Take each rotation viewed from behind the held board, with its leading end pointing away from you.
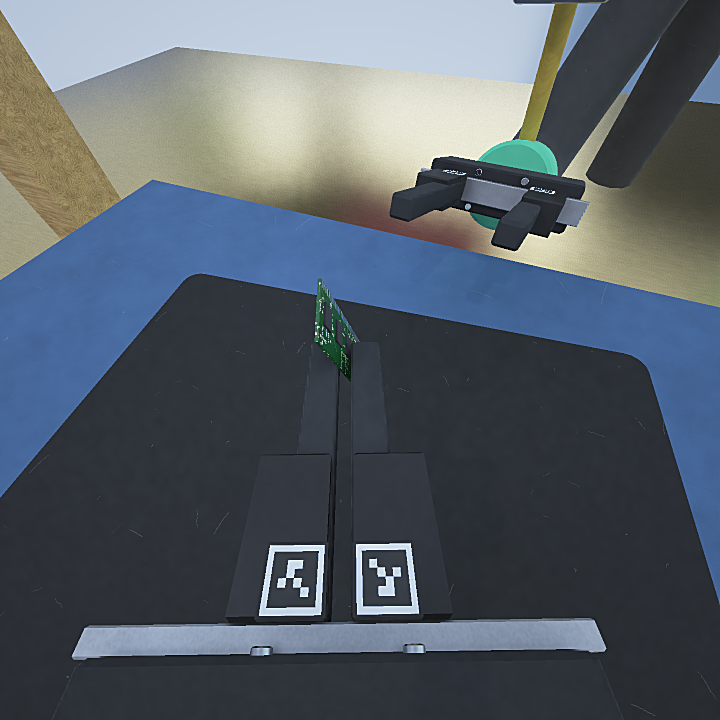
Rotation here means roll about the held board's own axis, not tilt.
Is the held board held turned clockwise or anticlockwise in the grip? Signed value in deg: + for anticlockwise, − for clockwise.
17

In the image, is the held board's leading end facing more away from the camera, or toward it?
Away

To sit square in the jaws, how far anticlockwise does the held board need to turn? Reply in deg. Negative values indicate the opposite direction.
-17
